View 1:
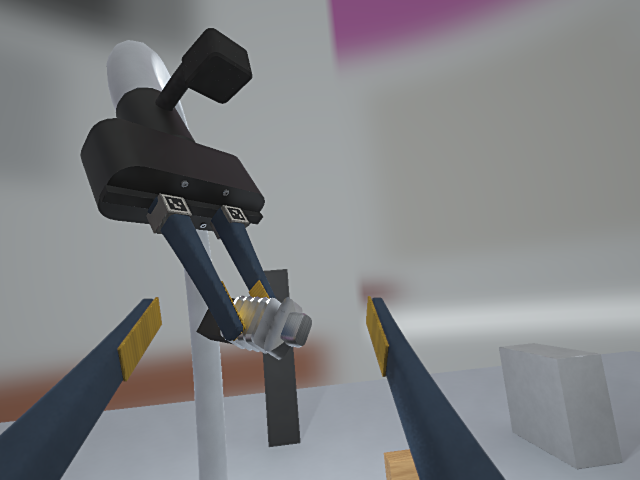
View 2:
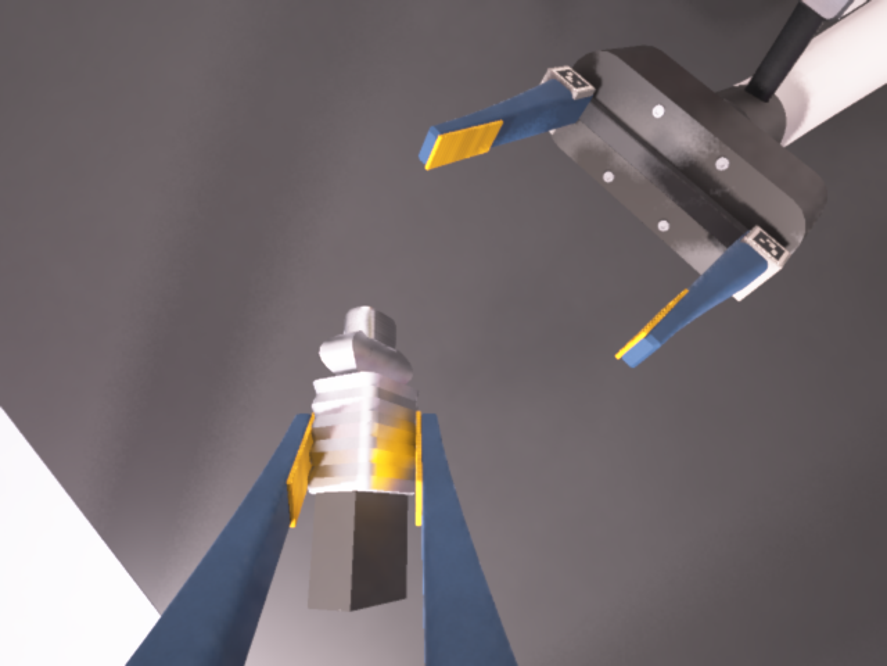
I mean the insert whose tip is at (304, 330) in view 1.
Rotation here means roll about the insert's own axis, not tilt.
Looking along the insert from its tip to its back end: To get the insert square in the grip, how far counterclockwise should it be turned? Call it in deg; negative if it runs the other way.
+31
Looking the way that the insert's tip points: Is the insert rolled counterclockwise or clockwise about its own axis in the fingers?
Counterclockwise
